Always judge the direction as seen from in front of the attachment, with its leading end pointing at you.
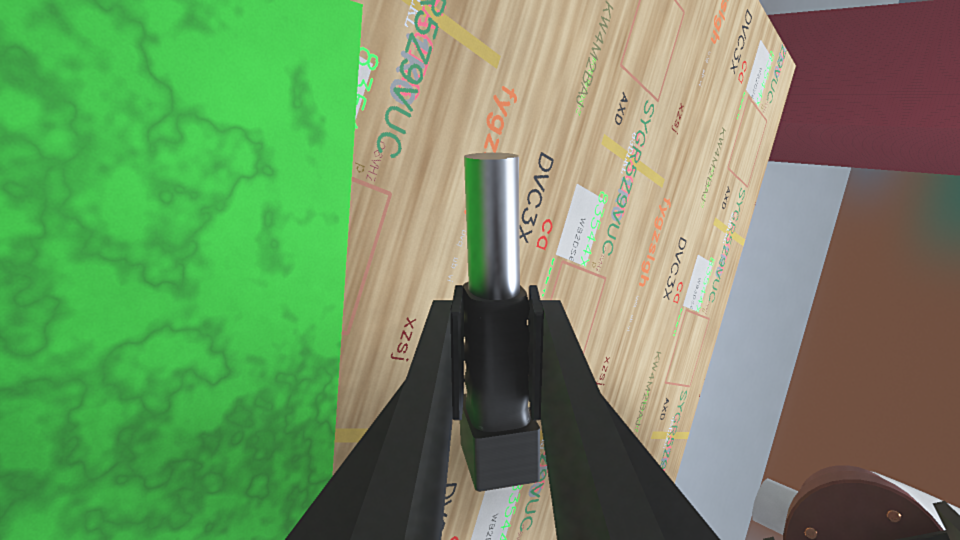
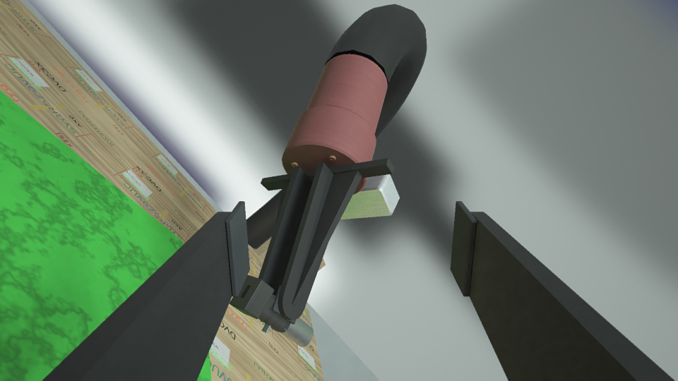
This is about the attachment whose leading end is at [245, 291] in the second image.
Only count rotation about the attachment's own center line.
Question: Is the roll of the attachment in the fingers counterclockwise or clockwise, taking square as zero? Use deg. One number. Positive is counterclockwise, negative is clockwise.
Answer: -13
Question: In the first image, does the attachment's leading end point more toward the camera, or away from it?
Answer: away
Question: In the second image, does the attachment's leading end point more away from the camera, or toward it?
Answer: toward
